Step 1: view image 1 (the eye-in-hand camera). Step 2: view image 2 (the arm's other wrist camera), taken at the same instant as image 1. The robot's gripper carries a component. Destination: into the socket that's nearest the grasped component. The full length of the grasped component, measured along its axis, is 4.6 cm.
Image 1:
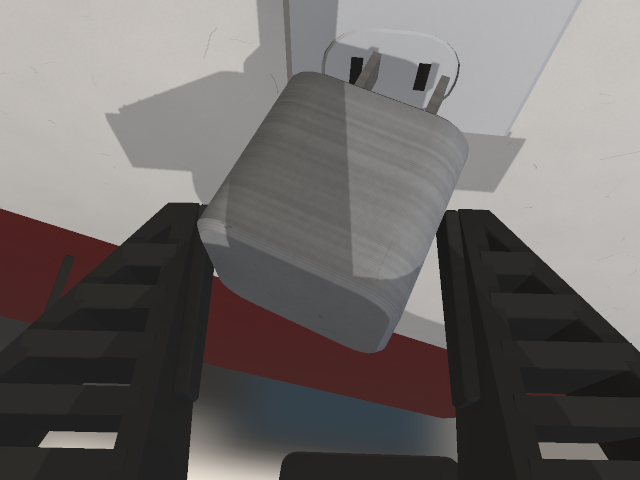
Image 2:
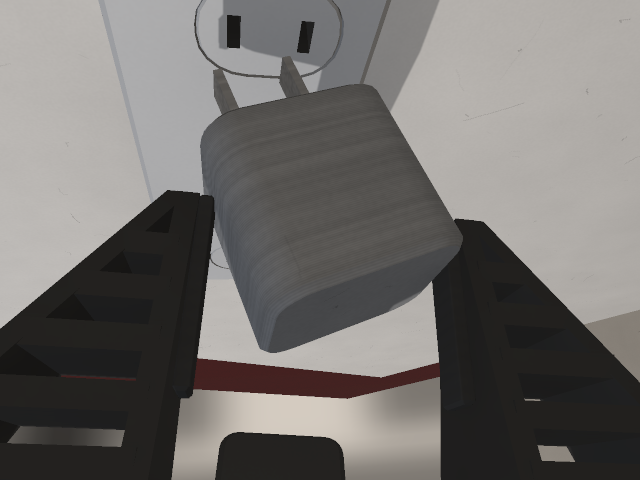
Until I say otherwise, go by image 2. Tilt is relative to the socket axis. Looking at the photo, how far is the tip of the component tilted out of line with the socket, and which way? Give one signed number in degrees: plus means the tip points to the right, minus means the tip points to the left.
-19°
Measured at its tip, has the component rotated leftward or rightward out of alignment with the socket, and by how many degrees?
Leftward, 19°
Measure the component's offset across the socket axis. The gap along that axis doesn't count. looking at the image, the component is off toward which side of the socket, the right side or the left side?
the left side
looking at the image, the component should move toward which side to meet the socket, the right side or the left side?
the right side
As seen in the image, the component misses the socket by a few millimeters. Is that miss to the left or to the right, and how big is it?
To the left, 3.6 mm
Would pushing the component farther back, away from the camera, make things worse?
Yes
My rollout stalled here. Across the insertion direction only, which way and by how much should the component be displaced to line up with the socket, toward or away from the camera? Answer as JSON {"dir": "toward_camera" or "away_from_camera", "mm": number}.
{"dir": "toward_camera", "mm": 4.6}
